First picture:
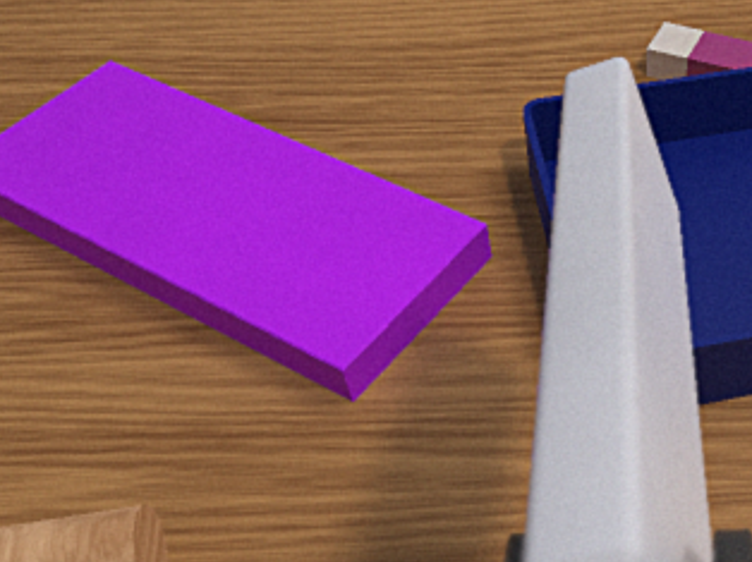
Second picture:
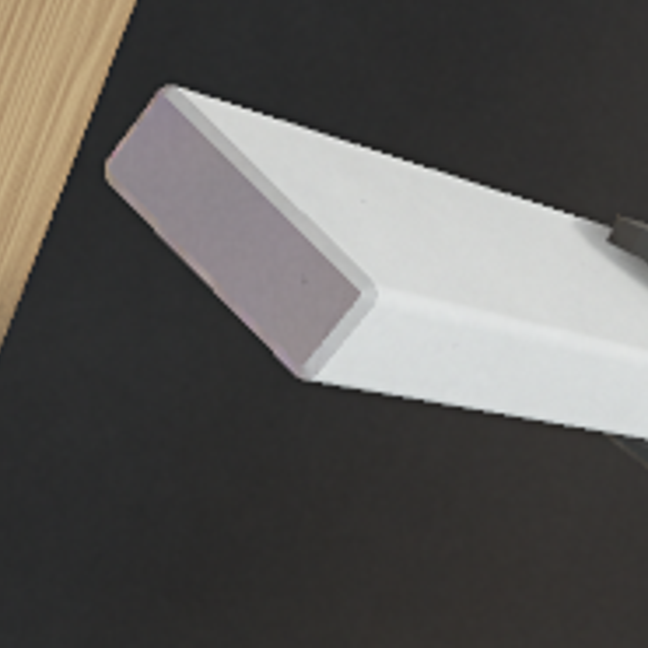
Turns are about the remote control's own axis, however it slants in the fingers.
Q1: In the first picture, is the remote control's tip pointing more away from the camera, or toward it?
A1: Away
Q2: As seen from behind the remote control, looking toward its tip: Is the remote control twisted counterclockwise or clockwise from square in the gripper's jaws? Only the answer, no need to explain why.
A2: Counterclockwise
